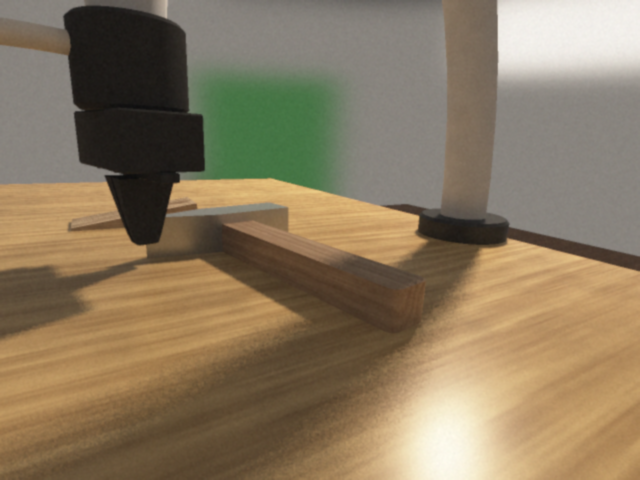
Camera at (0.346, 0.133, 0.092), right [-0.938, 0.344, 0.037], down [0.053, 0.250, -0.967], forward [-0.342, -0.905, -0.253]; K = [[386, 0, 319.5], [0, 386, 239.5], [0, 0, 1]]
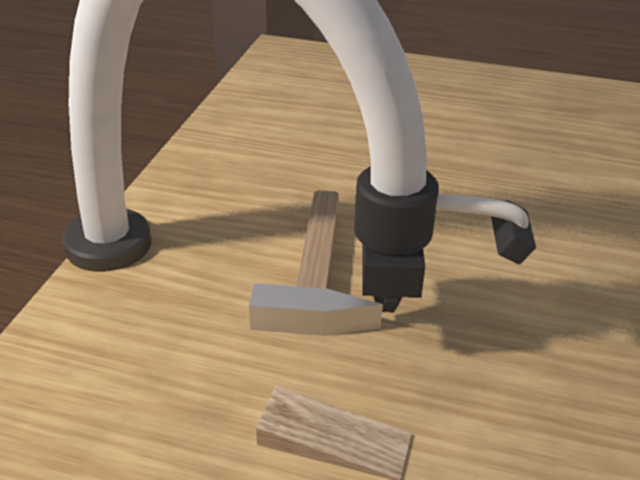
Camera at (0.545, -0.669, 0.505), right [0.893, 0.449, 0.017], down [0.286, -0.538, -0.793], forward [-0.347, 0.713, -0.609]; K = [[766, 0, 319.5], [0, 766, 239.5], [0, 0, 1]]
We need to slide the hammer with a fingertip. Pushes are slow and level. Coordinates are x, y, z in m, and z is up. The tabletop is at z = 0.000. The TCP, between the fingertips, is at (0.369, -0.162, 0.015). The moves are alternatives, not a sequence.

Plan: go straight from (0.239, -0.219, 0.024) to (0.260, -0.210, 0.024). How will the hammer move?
It slides along with almost no turn.

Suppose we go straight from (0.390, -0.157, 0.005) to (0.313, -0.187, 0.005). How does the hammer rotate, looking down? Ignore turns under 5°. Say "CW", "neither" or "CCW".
CW

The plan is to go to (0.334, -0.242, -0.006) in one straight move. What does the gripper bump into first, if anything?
The hammer

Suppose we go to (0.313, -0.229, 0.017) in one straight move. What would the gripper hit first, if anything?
The hammer

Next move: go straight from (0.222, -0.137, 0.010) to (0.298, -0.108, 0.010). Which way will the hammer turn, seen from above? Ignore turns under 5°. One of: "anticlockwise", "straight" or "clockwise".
clockwise

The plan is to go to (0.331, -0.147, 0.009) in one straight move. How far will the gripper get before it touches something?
All the way
